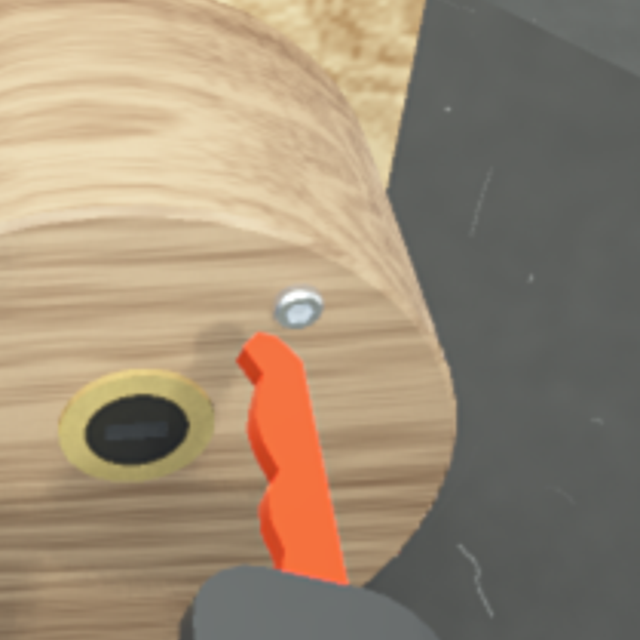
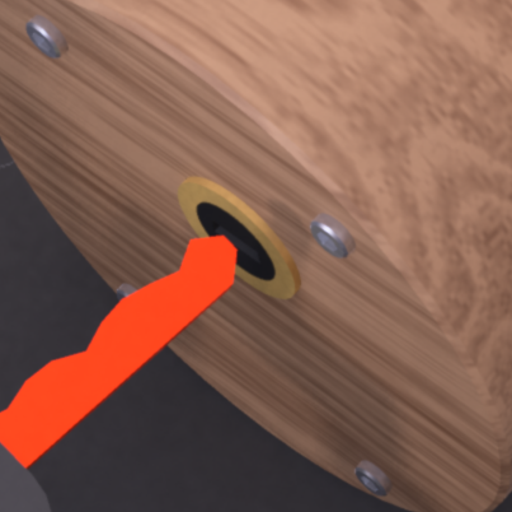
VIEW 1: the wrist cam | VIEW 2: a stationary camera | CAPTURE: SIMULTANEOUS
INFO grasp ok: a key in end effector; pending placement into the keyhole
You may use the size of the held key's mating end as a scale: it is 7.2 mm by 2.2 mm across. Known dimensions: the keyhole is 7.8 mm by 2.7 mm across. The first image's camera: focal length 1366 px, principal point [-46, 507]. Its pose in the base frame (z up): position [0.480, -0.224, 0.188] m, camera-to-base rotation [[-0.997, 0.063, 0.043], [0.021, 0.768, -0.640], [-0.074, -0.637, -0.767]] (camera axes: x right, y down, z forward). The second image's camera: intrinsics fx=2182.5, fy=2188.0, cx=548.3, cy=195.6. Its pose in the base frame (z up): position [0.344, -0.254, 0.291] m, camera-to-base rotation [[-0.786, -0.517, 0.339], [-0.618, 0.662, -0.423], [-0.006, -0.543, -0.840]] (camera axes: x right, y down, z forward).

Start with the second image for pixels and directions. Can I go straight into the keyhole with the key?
No. Swing the key's back end 3° toward the bottom of the picture, pivoting on its tip. Twist it 21° anticlockwise, as seen from its back end. Shift the key 26.2 mm away from the viewer. Then guide it straight in.
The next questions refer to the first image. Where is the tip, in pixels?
[263, 341]
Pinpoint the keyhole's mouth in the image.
[136, 430]
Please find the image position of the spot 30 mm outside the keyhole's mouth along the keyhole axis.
[165, 628]
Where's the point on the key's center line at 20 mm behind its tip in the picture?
[287, 479]
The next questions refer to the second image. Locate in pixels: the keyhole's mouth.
[235, 241]
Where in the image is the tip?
[228, 245]
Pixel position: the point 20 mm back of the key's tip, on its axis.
[95, 363]
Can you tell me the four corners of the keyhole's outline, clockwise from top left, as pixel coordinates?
[211, 219], [257, 252], [260, 263], [214, 230]
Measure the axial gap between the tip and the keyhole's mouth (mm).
9.7 mm
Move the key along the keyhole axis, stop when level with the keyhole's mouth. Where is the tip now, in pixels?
[286, 187]
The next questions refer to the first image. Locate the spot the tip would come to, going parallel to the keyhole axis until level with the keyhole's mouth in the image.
[248, 281]
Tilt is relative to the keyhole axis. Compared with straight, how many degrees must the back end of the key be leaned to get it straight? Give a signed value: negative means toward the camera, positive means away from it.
+2°
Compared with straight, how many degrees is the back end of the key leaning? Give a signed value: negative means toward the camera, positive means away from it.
-2°
